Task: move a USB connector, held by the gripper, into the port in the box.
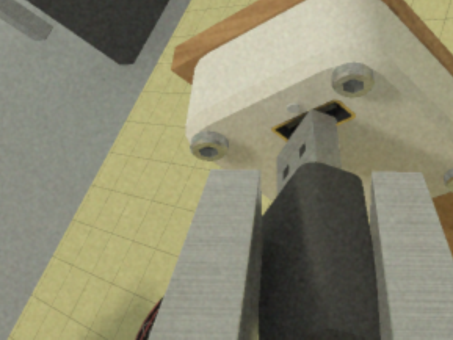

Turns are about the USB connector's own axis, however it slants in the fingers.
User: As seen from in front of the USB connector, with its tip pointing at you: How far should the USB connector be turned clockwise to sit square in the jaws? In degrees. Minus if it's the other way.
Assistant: 28
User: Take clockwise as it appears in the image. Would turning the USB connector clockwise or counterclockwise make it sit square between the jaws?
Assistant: counterclockwise
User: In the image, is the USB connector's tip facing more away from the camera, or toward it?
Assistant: away
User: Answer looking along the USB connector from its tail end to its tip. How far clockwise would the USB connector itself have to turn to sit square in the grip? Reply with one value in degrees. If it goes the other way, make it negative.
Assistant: -28
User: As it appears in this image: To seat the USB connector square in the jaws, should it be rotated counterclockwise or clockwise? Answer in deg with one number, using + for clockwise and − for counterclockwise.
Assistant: -28
